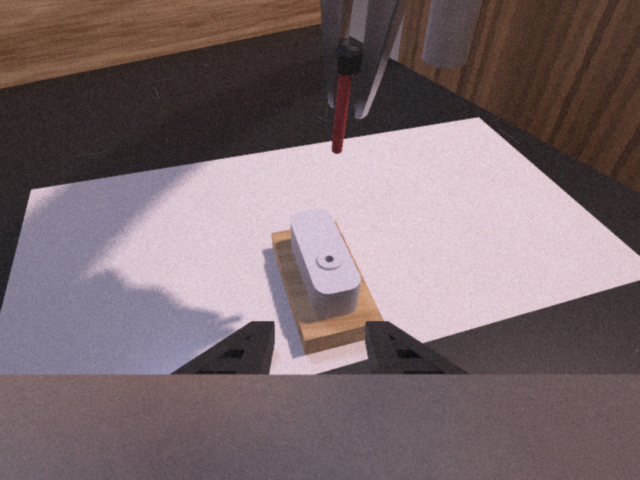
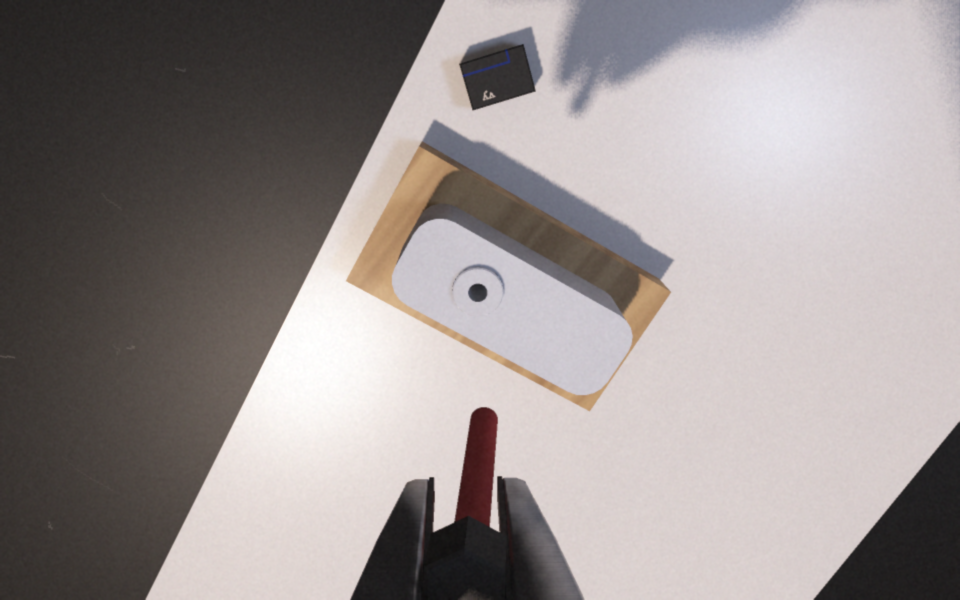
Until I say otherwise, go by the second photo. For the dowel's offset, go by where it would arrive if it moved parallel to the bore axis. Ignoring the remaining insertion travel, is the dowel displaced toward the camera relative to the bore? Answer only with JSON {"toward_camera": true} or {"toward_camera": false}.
{"toward_camera": false}
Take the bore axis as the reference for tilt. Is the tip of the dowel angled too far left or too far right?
Too far right
